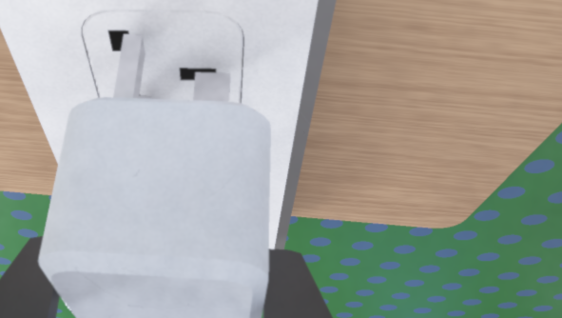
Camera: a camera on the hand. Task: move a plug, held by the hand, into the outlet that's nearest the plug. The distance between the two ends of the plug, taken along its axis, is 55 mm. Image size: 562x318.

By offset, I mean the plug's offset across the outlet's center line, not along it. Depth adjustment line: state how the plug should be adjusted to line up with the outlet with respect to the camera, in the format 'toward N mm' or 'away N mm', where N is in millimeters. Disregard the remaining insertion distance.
away 1.9 mm
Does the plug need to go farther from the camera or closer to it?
Farther from the camera, by 1.9 mm.
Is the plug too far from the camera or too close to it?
Too close to the camera, by 1.9 mm.
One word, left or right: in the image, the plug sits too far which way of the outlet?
right
